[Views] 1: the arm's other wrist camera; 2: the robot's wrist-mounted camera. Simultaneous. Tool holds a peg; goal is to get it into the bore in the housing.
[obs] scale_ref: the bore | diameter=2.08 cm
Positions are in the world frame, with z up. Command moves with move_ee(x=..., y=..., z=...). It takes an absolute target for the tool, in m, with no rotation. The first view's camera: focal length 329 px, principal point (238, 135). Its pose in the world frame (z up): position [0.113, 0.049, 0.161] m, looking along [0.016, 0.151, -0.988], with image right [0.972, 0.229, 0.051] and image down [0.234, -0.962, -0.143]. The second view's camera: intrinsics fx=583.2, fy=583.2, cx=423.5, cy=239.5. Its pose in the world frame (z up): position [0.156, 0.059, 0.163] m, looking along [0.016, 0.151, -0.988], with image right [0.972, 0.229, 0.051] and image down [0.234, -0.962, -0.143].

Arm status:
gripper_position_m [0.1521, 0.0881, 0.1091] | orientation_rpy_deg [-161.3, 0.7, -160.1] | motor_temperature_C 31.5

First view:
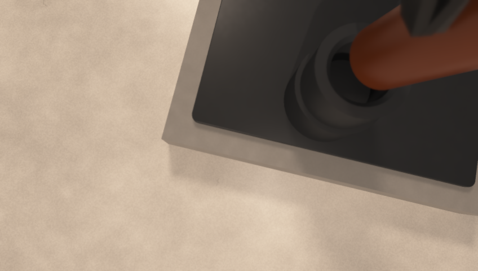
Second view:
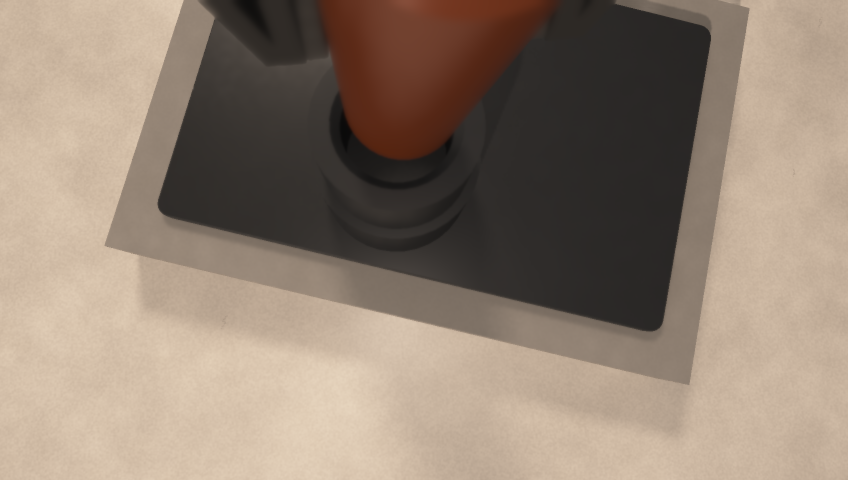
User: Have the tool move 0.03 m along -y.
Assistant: move_ee(x=0.1521, y=0.0581, z=0.1091)
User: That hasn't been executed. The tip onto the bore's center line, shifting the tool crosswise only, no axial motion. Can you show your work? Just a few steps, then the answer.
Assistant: Now at [0.1521, 0.0881, 0.1091]
Move by [-0.0006, -0.0008, 0.0000]
x: 0.1521 - 0.0006 = 0.1515
y: 0.0881 - 0.0008 = 0.0873
z: 0.1091 + 0.0000 = 0.1091
Final answer: move_ee(x=0.1515, y=0.0873, z=0.1091)
